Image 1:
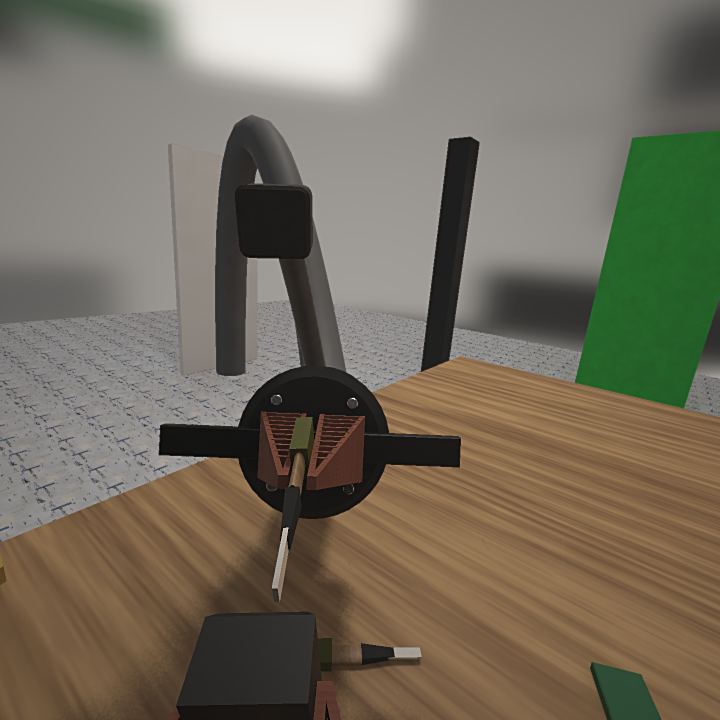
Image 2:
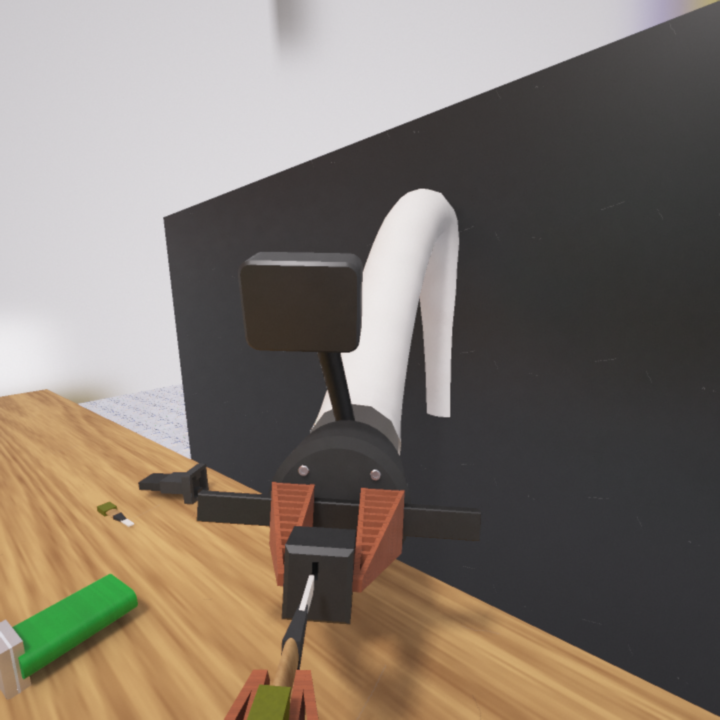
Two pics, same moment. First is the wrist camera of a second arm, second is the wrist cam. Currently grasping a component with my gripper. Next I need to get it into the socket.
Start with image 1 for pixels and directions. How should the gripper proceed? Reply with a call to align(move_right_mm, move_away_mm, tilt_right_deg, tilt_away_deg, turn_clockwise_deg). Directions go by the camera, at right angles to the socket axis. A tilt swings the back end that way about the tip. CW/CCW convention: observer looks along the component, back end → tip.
align(-0.1, 0.0, 0, 0, 0)
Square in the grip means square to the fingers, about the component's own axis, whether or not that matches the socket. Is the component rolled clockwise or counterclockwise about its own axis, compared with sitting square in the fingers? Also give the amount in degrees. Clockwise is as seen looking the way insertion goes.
clockwise, 4°
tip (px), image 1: (275, 595)
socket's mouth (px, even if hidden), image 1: (269, 627)
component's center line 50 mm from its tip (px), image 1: (301, 451)
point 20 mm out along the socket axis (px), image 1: (284, 545)
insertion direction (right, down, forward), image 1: [0.01, 0.43, -0.90]
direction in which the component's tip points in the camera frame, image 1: [0.01, 0.43, -0.90]
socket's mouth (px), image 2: (315, 571)
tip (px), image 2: (311, 583)
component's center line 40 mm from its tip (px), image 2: (278, 701)
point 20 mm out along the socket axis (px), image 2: (303, 612)
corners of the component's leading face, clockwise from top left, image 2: (309, 575), (314, 575), (313, 592), (308, 592)
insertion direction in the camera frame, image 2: [0.04, 0.01, 1.00]
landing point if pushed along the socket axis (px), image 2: (314, 571)
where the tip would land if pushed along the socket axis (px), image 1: (270, 627)
